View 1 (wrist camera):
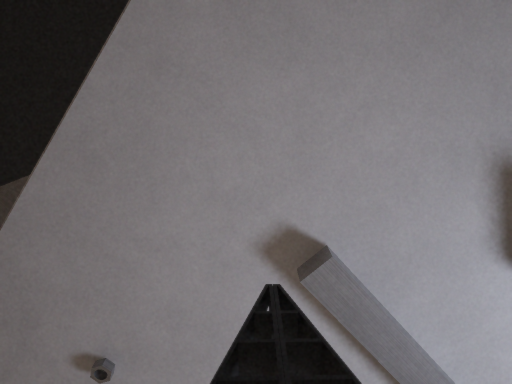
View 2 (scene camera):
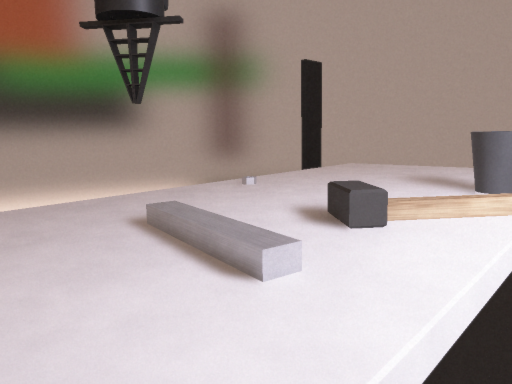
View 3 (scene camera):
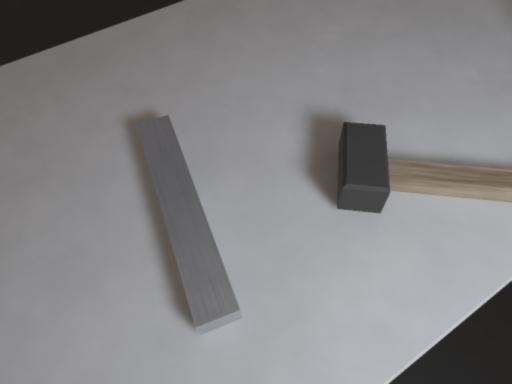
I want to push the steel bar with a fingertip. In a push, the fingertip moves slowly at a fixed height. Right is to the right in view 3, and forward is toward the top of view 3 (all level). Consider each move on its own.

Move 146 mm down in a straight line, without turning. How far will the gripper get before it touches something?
About 142 mm

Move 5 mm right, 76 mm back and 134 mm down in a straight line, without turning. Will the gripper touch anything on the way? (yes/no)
yes

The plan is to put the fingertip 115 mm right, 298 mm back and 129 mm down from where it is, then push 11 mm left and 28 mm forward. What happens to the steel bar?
It slides along with almost no turn.

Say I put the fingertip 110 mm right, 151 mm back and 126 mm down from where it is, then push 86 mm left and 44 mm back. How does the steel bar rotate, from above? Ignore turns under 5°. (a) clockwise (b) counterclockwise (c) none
a

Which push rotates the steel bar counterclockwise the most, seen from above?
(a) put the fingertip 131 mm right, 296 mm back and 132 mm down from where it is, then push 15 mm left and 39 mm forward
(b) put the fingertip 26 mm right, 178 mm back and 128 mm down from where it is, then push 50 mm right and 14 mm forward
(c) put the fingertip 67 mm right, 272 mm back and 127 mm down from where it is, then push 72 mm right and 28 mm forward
(c)

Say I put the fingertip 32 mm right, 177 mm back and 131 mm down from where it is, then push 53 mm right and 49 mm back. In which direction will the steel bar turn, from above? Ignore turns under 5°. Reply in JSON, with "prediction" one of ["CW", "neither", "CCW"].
{"prediction": "CCW"}

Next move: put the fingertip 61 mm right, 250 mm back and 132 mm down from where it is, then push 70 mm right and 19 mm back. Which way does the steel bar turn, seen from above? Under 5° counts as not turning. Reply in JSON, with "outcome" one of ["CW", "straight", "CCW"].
{"outcome": "CCW"}

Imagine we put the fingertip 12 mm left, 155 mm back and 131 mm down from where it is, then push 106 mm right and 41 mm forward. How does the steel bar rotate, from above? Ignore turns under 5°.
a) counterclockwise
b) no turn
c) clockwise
c

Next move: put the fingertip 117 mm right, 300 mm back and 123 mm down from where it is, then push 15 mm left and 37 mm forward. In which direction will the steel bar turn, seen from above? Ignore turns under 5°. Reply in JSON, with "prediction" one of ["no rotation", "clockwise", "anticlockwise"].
{"prediction": "no rotation"}

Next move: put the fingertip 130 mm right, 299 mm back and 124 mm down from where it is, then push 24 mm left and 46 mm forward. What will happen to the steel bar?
It slides along with almost no turn.
